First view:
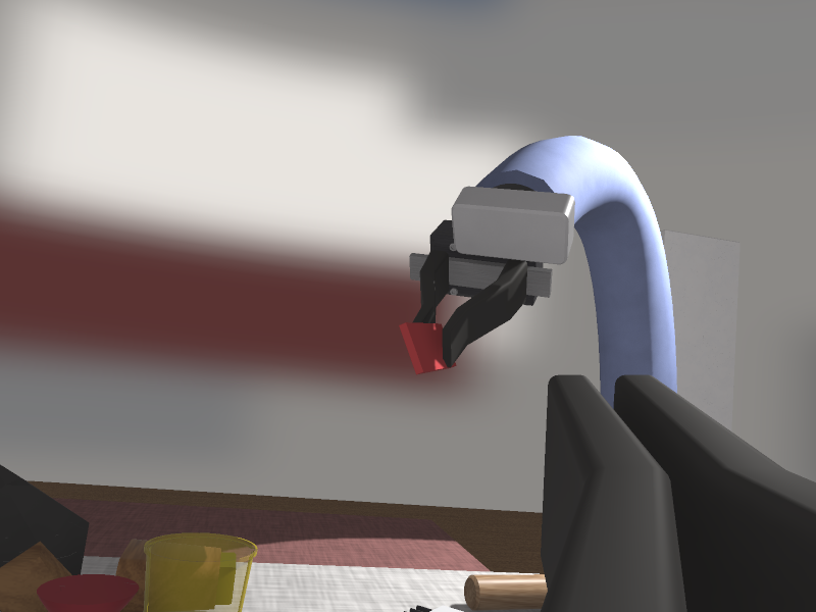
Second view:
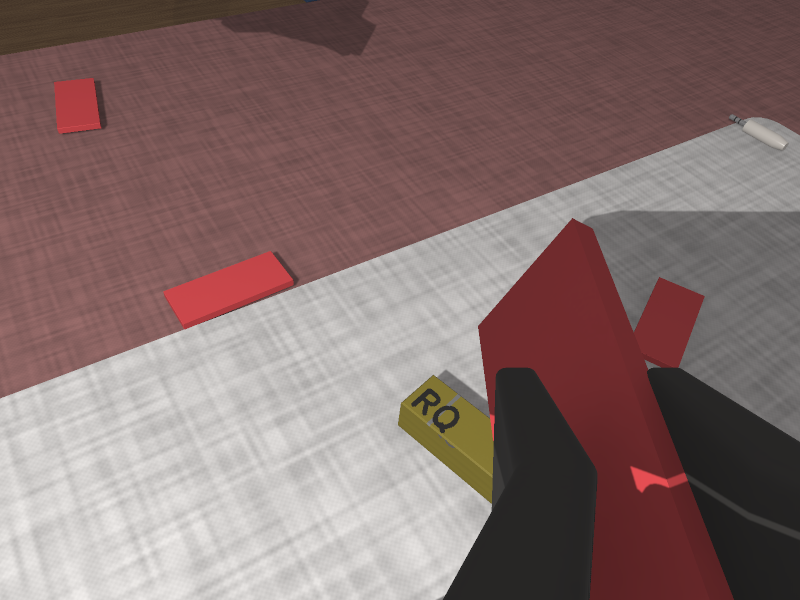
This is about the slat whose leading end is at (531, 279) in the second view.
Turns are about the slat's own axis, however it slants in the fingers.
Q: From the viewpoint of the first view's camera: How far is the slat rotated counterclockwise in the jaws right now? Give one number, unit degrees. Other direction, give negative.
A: +29
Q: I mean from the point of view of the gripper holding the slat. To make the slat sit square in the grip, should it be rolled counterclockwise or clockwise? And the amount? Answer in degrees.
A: 29 degrees counterclockwise
